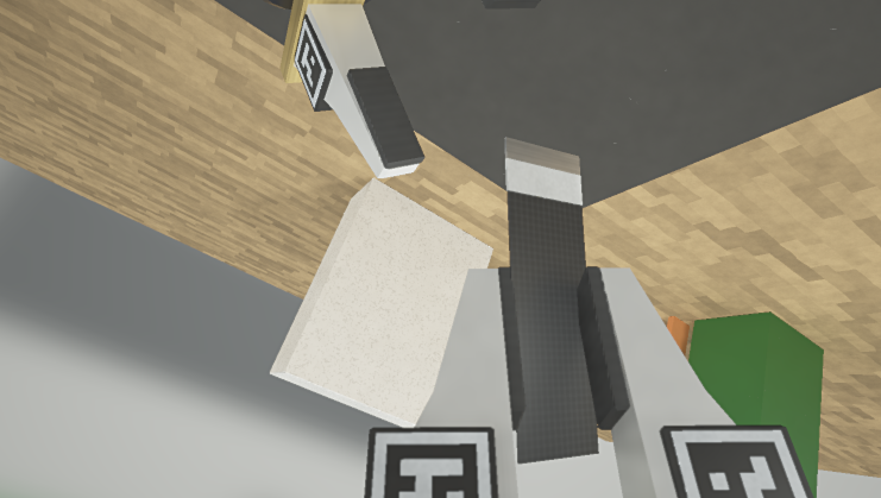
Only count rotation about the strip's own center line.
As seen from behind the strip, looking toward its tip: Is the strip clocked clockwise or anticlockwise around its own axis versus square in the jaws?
Clockwise
